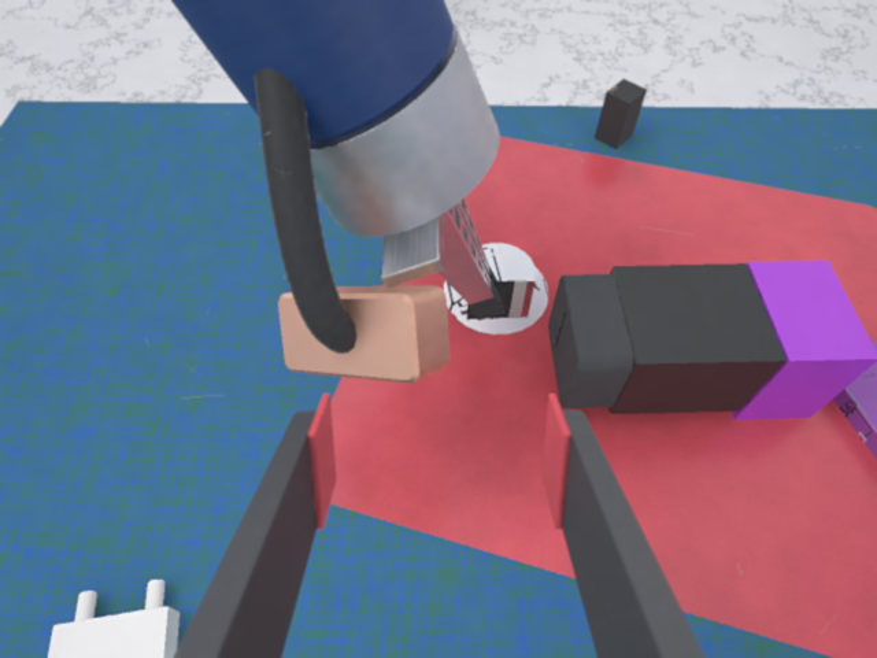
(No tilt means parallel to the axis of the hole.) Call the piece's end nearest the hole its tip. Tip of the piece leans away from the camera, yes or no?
Yes
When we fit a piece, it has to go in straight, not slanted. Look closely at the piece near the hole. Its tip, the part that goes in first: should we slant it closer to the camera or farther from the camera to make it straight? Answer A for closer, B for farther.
A
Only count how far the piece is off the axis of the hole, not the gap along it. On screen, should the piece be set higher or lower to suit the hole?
lower
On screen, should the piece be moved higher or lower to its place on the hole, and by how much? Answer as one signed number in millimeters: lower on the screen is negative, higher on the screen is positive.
-15.9 mm
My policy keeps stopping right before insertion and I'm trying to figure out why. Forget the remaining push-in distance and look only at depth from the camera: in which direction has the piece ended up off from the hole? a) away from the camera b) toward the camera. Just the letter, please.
a
